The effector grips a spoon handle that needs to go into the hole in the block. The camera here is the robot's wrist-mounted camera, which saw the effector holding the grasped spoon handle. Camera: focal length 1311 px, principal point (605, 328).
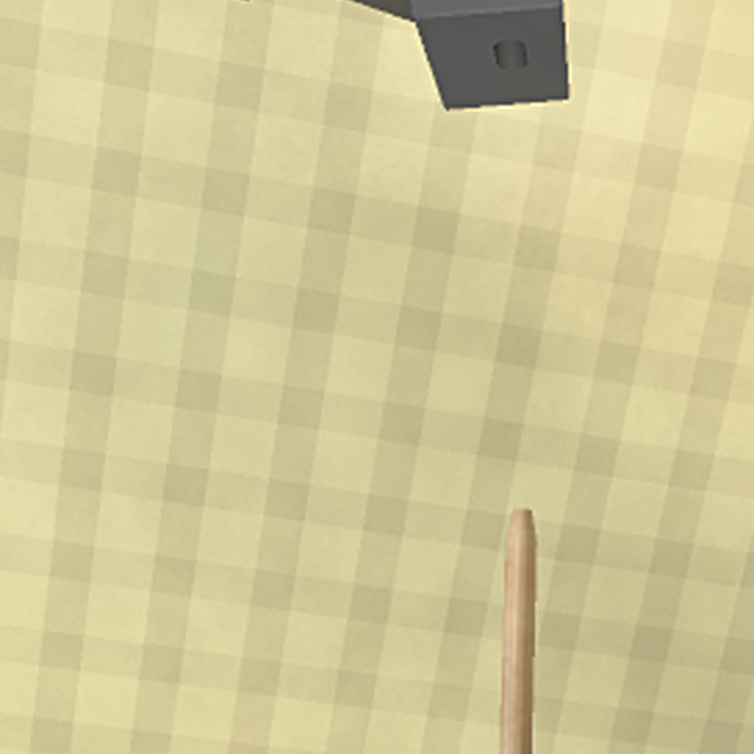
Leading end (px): (522, 509)
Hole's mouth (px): (510, 55)
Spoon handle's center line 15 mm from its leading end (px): (519, 631)
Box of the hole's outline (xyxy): [493, 39, 527, 69]
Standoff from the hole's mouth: 5.99 cm
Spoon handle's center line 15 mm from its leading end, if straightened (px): (532, 631)
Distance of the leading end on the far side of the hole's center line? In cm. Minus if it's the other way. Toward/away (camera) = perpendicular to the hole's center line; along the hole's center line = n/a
0.14
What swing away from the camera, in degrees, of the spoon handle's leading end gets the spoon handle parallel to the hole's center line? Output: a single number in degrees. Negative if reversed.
1
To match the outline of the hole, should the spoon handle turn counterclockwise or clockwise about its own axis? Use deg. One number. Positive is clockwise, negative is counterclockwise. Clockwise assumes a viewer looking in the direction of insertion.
7
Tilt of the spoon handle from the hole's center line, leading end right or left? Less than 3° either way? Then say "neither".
Right
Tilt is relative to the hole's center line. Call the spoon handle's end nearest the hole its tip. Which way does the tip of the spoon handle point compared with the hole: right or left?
Right
